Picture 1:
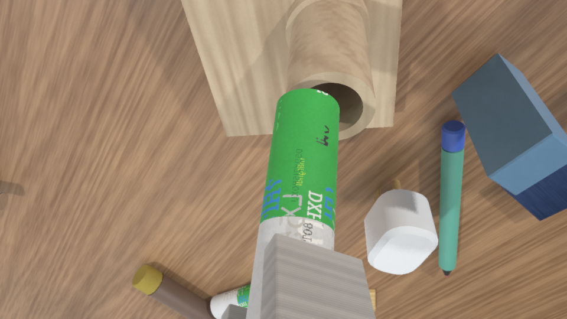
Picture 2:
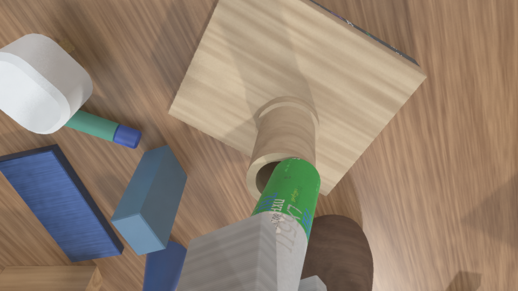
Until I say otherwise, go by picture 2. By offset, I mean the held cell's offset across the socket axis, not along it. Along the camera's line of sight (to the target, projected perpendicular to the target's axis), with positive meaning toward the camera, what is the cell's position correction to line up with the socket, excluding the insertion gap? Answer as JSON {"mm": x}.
{"mm": -4.1}
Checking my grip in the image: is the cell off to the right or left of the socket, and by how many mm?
Right, 5.8 mm
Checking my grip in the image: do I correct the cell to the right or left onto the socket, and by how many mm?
Left, 5.8 mm
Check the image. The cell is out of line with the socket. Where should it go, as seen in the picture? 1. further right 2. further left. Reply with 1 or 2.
2
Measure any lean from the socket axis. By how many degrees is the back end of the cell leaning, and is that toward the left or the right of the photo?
7°, toward the left.
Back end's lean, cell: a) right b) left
b
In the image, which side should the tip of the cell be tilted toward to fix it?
Left
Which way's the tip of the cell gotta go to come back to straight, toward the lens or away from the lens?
Toward
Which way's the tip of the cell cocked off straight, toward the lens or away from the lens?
Away
